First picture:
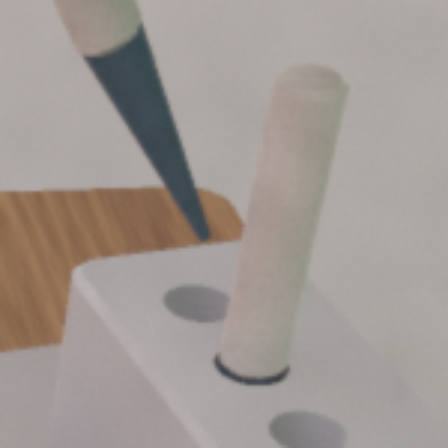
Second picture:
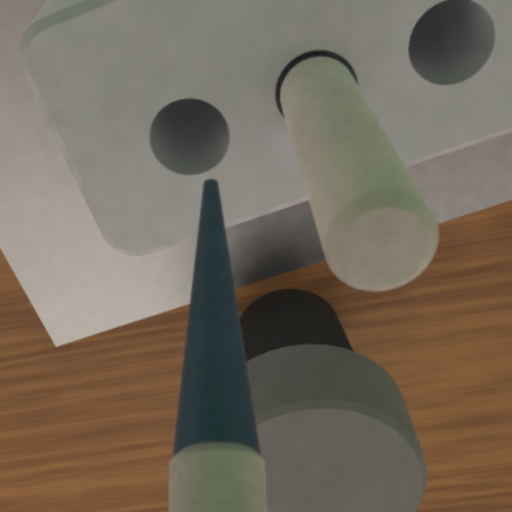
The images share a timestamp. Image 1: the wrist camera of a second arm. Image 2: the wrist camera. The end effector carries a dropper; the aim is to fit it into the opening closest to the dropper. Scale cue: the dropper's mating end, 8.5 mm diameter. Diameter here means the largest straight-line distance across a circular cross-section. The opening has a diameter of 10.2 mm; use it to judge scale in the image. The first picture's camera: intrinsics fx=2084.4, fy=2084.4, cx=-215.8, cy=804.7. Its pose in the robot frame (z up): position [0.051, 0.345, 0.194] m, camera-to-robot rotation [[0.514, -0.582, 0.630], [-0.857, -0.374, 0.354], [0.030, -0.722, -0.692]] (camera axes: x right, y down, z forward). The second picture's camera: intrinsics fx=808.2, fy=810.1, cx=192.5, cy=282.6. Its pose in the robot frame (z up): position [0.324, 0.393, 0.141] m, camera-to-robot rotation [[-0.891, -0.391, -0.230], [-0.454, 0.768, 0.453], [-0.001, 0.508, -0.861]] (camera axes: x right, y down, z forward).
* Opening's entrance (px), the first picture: (199, 303)
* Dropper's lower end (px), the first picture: (205, 237)
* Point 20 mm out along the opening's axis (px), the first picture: (223, 171)
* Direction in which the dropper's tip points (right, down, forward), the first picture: [0.50, 0.65, 0.58]
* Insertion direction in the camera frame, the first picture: [-0.03, 0.72, 0.69]
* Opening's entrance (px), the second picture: (189, 137)
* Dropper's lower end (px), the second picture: (210, 183)
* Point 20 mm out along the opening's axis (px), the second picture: (188, 205)
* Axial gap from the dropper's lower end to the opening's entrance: 11.5 mm
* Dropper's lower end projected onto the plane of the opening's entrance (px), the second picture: (209, 146)
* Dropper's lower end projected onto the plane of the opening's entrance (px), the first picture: (191, 312)

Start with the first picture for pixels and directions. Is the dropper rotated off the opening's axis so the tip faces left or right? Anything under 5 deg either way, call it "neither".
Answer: Right

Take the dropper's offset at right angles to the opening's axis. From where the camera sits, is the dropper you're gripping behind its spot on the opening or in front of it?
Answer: In front

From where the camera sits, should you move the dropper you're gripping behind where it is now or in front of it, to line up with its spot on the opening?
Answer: Behind

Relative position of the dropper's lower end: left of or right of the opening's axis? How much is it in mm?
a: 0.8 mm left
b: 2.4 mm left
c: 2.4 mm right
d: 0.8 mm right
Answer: a

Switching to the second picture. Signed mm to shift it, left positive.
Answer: 2.5 mm

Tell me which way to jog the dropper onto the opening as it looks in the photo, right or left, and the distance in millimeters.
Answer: Left, 2.5 millimeters
